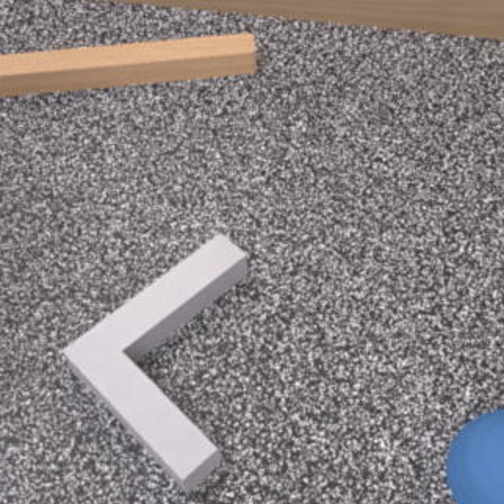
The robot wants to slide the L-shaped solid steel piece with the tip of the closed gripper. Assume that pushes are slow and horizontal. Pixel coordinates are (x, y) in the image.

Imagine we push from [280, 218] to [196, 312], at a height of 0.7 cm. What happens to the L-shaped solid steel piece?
It slides along with almost no turn.
